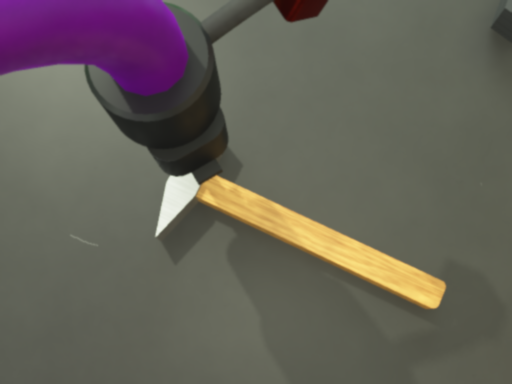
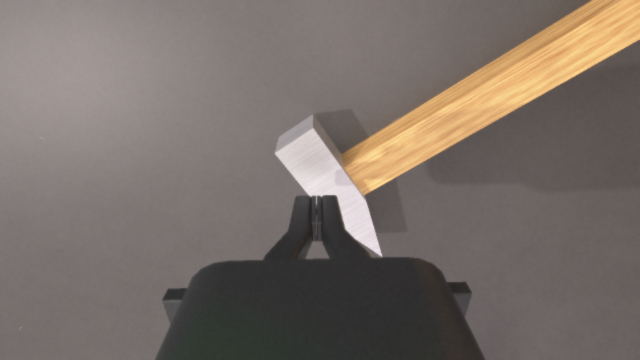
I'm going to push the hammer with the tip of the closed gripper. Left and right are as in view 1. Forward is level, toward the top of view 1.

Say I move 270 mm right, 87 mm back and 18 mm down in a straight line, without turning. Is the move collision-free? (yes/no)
yes
